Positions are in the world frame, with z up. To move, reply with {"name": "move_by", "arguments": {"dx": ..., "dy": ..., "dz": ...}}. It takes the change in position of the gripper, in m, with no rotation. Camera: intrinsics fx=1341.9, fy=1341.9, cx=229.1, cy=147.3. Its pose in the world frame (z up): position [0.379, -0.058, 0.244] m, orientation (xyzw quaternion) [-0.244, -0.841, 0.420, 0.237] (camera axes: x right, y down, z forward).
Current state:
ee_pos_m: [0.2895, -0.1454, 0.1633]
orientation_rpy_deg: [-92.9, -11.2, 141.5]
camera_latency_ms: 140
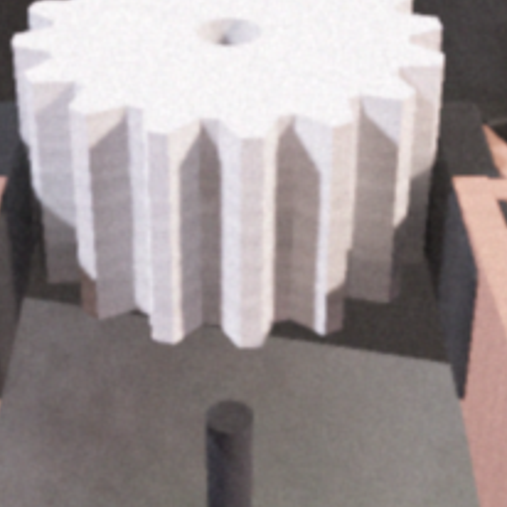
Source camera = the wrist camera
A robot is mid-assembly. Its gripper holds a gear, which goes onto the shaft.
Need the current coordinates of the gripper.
[0.2895, -0.1454, 0.1633]
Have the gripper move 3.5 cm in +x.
{"name": "move_by", "arguments": {"dx": 0.0350, "dy": 0.0000, "dz": 0.0000}}
